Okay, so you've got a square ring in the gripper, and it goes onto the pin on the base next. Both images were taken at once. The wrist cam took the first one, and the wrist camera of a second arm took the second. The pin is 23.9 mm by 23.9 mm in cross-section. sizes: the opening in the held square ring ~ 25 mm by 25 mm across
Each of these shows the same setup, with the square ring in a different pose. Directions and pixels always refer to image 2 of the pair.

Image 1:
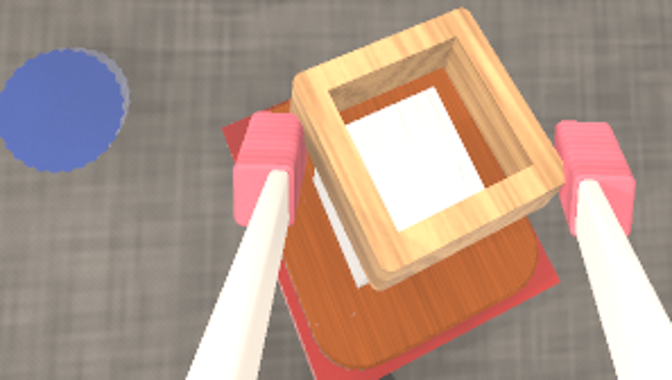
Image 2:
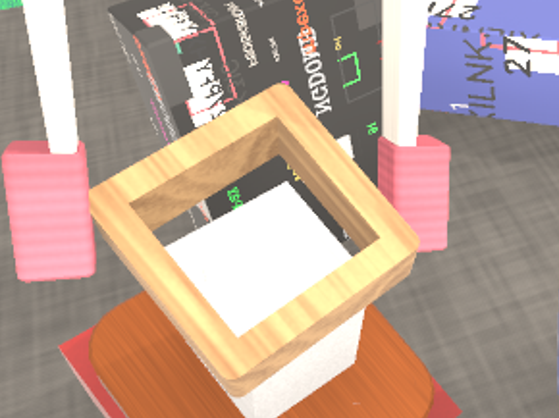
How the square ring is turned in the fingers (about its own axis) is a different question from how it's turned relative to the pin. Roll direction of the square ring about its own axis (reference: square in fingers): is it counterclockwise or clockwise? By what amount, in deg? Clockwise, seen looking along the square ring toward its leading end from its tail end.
counterclockwise, 29.2 deg

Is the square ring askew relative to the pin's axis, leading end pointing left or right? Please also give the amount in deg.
right, 1.5 deg

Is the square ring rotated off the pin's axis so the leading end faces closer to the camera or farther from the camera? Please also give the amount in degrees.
farther, 7.7 deg

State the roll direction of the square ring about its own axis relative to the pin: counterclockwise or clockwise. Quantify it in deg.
counterclockwise, 1.4 deg

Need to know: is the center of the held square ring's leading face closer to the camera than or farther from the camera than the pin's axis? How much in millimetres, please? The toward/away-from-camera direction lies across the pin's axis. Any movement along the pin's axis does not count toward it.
closer, 1.6 mm

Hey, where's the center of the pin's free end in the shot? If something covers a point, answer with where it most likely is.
x=269, y=264

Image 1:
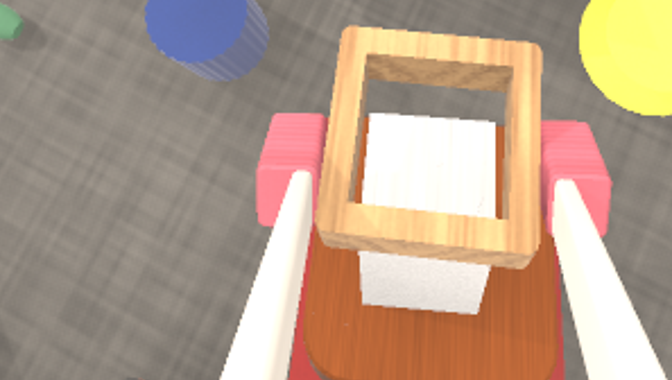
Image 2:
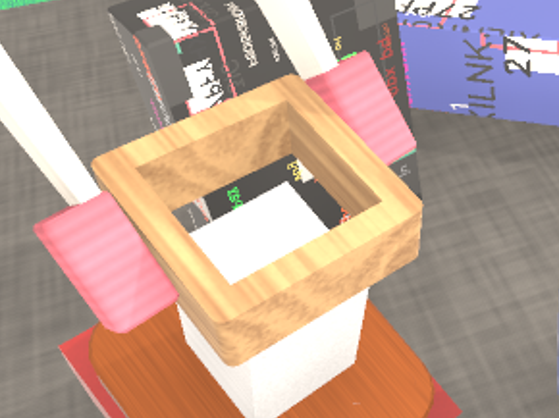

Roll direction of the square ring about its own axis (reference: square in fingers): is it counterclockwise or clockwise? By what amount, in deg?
clockwise, 4.5 deg

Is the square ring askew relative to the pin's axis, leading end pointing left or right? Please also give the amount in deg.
right, 3.9 deg

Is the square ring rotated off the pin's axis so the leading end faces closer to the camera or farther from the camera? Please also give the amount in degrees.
closer, 7.0 deg

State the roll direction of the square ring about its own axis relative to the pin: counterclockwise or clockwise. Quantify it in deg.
clockwise, 1.7 deg

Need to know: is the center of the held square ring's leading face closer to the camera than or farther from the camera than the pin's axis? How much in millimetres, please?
closer, 0.1 mm

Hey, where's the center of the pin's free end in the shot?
x=269, y=264

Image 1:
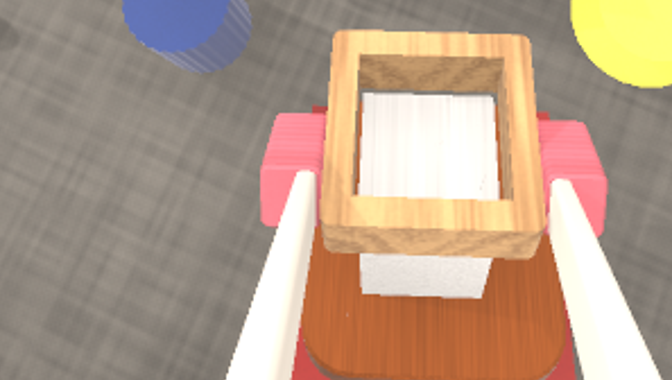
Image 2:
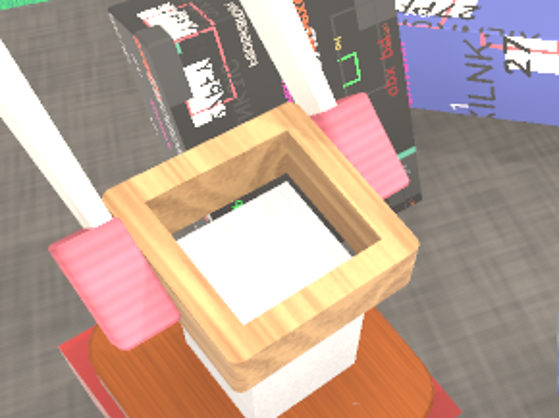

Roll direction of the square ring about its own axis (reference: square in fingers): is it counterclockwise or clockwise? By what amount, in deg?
0.0 deg

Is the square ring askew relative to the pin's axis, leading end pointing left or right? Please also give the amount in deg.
0.0 deg

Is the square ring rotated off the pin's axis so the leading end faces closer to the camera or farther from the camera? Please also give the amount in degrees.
0.0 deg

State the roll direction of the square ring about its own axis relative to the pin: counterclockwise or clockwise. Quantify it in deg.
0.0 deg

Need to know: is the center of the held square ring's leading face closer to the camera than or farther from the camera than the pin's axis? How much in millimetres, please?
farther, 0.2 mm

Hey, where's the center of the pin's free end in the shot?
x=269, y=264
